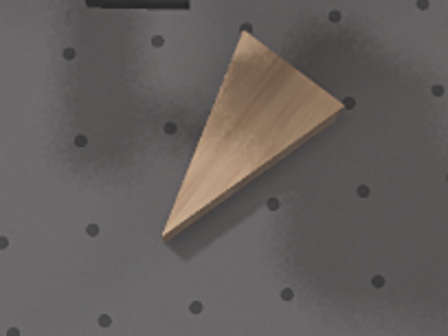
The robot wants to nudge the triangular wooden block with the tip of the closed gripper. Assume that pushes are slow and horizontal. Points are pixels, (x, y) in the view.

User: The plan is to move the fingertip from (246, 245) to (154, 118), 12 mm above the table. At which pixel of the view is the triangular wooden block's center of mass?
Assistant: (248, 130)

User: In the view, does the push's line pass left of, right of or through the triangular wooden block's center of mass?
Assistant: Left of it

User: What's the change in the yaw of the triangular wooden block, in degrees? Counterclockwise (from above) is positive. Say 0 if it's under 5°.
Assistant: -60
